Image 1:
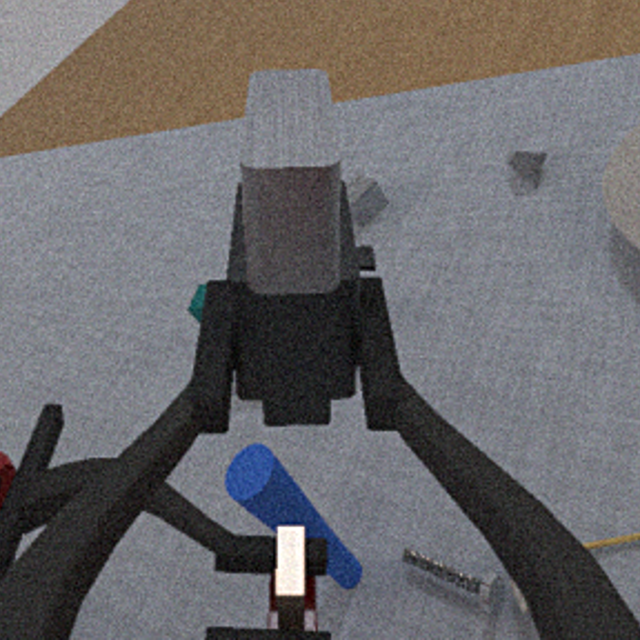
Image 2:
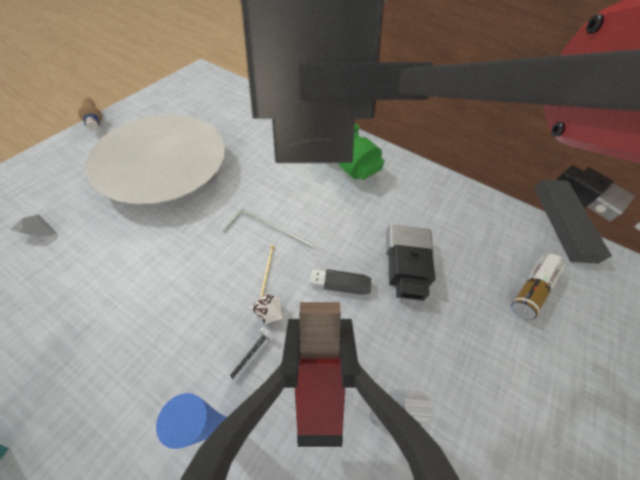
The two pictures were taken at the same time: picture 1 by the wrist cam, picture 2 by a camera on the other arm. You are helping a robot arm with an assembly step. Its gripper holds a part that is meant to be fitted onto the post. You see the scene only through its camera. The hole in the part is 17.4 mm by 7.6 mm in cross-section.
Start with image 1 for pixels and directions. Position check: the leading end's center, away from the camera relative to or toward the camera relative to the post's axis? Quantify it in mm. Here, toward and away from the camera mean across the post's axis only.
Away, 1.8 mm
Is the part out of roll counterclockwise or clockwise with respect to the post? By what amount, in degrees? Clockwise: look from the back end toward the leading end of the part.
Counterclockwise, 1 degree
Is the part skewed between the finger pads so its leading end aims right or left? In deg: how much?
0 degrees
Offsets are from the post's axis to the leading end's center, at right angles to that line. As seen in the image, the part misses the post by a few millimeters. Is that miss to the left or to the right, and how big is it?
To the right, 2.5 mm
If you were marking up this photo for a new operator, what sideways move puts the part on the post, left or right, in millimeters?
Left, 2.5 mm
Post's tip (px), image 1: [290, 559]
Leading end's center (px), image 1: [295, 380]
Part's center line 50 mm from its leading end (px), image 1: [291, 177]
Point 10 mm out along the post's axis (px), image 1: [289, 533]
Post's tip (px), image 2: [320, 307]
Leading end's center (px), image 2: [313, 158]
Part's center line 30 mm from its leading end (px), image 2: [313, 44]
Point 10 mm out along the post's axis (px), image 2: [320, 287]
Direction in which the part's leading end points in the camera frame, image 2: [0.00, 0.88, 0.47]
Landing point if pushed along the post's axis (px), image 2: [315, 303]
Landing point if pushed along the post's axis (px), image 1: [300, 551]
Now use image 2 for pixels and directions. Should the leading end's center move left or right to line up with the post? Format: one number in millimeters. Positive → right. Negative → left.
+1.9
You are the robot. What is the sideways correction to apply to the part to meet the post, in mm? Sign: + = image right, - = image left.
+1.9 mm
